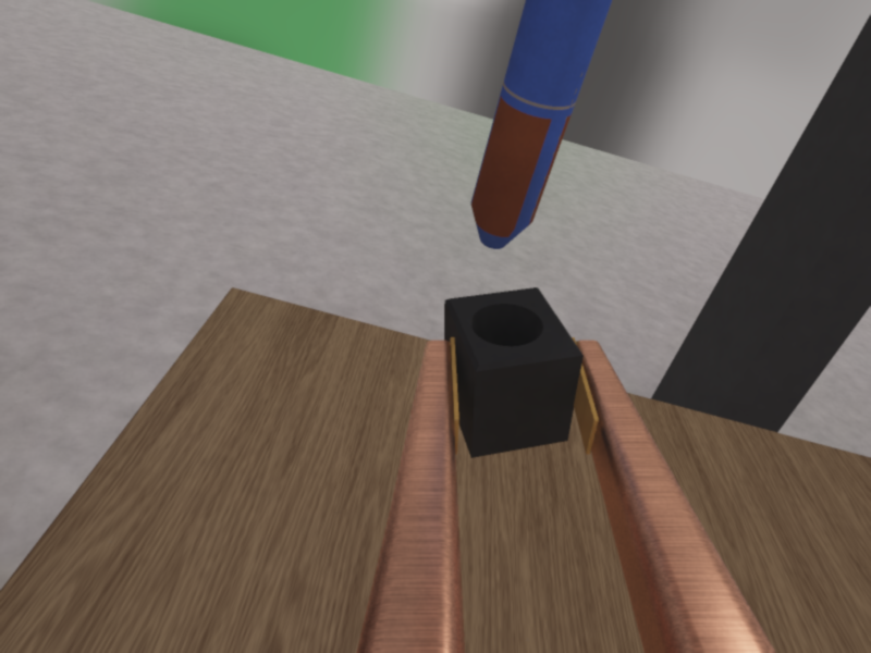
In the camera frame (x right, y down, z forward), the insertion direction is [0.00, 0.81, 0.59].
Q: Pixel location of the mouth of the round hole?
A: (506, 324)
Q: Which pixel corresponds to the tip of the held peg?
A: (492, 241)
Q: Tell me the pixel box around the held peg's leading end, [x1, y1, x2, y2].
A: [479, 233, 505, 249]
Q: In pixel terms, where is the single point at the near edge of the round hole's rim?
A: (505, 346)
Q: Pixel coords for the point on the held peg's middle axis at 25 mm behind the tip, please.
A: (520, 152)
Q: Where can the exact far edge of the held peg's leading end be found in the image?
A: (493, 233)
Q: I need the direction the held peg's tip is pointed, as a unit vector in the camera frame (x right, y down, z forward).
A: [-0.19, 0.72, 0.67]
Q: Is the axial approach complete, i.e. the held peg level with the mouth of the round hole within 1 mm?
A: no
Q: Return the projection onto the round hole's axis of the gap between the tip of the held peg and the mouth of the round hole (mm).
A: 21.4 mm
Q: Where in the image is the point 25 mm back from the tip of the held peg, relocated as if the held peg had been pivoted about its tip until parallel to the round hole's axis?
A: (498, 145)
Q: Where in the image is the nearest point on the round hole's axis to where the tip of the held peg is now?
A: (513, 254)
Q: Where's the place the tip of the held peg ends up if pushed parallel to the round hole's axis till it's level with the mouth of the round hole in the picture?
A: (488, 310)
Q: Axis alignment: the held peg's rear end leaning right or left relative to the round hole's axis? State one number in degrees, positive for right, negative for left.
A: 11.7
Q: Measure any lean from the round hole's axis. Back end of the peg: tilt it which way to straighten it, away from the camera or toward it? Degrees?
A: Away from the camera, 5.1°
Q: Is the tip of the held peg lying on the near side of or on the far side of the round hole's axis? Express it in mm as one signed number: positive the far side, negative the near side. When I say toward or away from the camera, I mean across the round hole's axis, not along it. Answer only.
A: 5.9
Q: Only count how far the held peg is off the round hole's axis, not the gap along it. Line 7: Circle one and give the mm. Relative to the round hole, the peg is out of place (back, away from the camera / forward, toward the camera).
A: Back, away from the camera, 5.9 mm
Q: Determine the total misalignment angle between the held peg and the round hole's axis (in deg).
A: 12.7°
